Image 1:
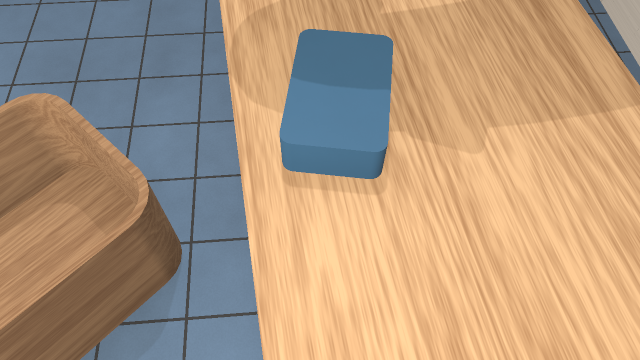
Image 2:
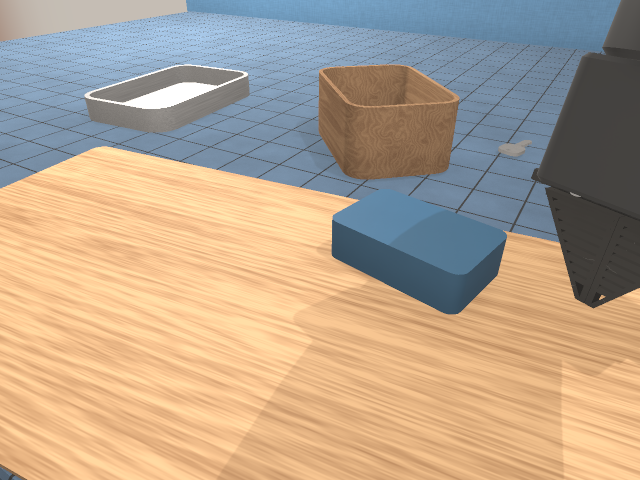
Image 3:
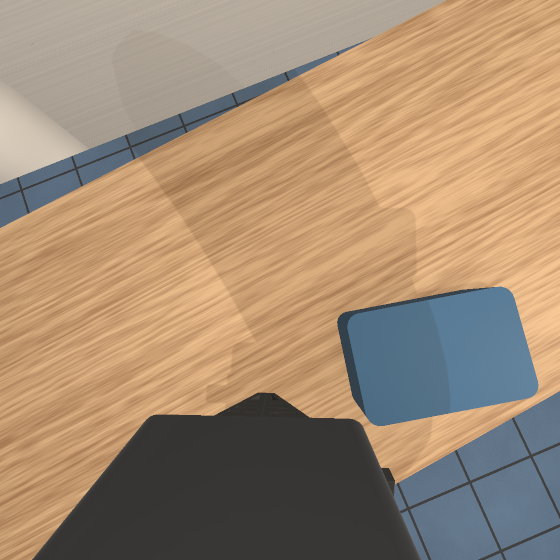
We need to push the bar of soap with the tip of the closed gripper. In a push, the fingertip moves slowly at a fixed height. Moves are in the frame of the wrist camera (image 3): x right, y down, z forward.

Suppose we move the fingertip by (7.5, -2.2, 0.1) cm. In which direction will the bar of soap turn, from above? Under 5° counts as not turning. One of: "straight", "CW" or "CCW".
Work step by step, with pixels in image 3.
The push goes from (266, 399) to (401, 359).
In image 3, it goes mostly right.
The center of mass is at (426, 350). Projected to the push's height, it's at (430, 351).
The push's line passes through the center of mass.
Pushing right, through the center of mass, slides it with almost no turn.
Answer: straight

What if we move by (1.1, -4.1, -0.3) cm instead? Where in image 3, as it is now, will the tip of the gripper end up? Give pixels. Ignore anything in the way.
(286, 325)

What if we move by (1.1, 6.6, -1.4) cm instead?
(285, 543)

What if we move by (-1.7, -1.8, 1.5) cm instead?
(240, 357)
